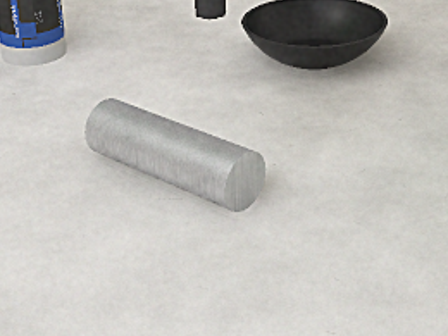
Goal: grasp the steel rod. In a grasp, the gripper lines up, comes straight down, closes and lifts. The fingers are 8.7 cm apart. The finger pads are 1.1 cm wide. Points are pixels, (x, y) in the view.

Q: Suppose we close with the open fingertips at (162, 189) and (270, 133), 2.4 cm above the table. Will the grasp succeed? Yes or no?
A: No
